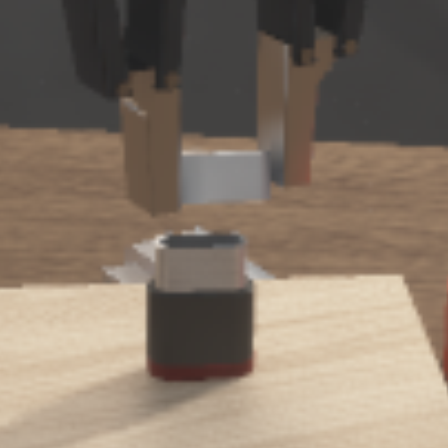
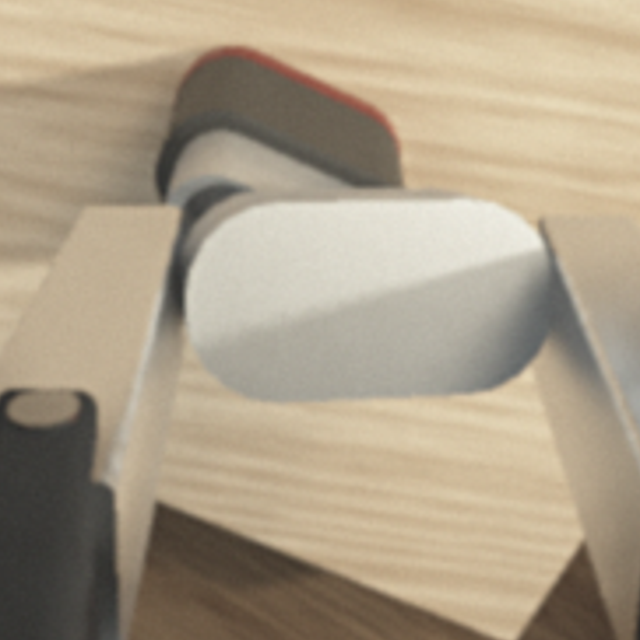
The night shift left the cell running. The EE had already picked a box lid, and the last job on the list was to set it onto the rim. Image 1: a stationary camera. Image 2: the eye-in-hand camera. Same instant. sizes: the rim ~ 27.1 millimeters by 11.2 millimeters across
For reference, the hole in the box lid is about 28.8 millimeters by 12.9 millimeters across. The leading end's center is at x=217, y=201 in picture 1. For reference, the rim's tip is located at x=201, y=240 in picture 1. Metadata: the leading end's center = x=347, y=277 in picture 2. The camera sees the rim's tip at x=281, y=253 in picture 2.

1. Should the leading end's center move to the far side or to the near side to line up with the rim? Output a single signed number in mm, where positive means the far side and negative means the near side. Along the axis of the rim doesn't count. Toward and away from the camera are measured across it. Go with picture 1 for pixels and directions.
-5.5
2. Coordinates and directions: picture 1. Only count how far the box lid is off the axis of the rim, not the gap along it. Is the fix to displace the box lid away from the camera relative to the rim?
No
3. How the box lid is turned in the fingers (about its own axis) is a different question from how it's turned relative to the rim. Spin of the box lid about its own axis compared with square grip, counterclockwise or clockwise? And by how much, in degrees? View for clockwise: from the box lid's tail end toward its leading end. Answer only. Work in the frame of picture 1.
Counterclockwise, 1 degree
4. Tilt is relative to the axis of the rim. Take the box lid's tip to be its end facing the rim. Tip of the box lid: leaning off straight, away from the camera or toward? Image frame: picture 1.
Toward
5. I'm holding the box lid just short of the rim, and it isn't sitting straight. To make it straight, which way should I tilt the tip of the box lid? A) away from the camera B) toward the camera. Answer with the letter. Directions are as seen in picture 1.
A
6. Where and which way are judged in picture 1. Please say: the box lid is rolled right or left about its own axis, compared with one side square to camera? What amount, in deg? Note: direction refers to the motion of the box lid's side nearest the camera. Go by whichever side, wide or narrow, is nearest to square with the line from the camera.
Right, 30 degrees
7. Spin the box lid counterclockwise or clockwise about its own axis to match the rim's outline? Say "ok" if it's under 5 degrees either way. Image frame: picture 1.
Clockwise
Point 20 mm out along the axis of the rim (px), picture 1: x=201, y=177
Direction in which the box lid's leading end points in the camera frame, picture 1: [0.02, 1.00, 0.08]
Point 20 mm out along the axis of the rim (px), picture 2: x=276, y=344
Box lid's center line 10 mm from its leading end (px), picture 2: x=366, y=292
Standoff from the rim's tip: 10.2 mm
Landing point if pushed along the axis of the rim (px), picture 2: x=345, y=235
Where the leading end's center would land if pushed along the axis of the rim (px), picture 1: x=217, y=233
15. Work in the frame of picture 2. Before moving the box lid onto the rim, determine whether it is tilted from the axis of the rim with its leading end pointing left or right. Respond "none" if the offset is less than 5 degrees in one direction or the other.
Left
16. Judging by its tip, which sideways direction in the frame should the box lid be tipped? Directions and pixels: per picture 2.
Right
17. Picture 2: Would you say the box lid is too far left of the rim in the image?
No
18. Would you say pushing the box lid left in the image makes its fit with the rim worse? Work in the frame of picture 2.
No
